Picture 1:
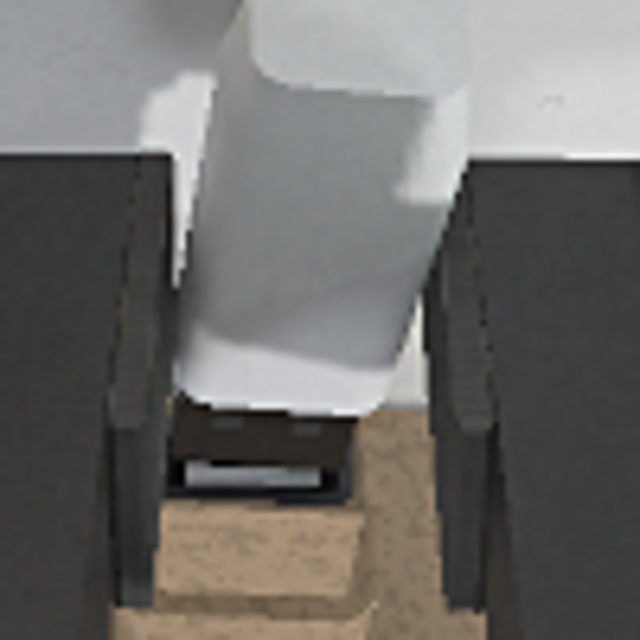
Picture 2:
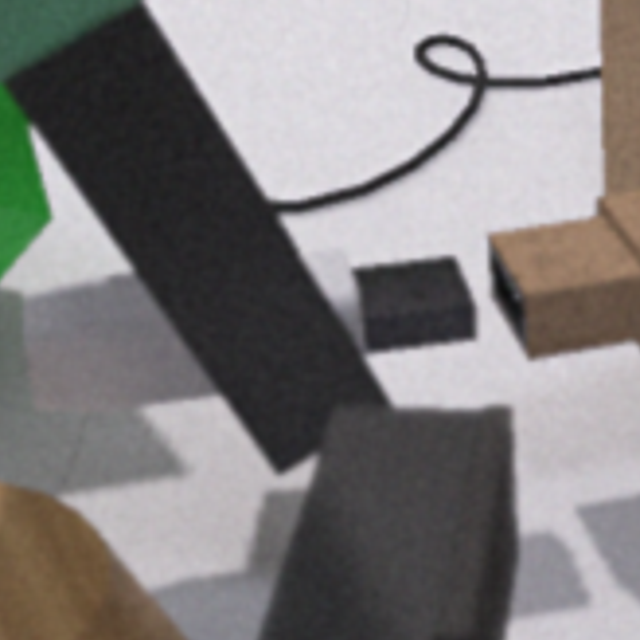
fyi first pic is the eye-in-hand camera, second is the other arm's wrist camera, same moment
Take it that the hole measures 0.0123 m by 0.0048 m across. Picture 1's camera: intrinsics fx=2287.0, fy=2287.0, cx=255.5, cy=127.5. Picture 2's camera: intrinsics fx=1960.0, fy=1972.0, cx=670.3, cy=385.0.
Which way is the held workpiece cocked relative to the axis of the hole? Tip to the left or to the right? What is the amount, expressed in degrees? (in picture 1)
left, 4°

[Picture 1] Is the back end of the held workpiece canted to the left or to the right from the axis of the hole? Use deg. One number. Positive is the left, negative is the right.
-4

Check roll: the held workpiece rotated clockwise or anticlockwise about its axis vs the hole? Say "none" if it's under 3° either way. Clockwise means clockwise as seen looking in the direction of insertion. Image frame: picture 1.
none

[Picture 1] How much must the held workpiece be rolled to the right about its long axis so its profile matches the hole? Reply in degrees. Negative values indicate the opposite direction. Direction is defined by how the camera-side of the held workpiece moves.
0
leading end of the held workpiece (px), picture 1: (257, 436)
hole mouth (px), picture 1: (253, 459)
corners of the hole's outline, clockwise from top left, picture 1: (168, 426), (339, 433), (339, 492), (165, 485)
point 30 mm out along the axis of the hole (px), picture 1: (280, 215)
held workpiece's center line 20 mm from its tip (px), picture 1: (297, 279)
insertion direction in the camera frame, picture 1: [-0.06, 0.61, 0.79]
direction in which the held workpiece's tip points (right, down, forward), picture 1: [-0.13, 0.60, 0.79]
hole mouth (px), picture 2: (507, 295)
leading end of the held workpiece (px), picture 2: (467, 296)
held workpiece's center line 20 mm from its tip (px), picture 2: (277, 320)
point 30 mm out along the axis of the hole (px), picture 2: (225, 343)
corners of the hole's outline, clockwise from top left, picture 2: (491, 251), (522, 301), (524, 342), (493, 290)
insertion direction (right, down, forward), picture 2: [0.94, -0.17, 0.29]
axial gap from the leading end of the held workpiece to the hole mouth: 4.4 mm
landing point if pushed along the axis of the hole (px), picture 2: (507, 290)
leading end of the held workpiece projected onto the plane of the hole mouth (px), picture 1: (254, 467)
